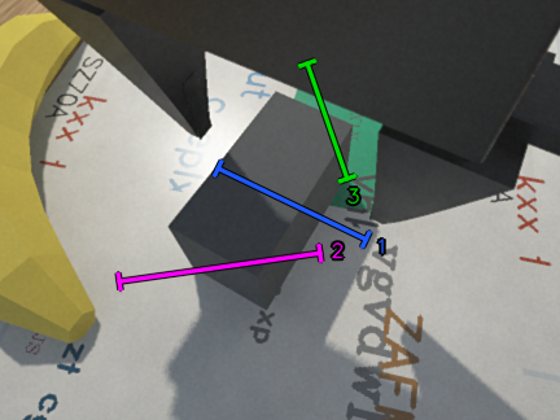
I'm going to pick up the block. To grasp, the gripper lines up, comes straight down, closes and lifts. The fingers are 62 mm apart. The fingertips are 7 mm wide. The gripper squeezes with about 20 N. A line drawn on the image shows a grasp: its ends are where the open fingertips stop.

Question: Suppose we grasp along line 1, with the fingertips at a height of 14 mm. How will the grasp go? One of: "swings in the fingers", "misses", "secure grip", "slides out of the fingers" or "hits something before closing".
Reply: secure grip
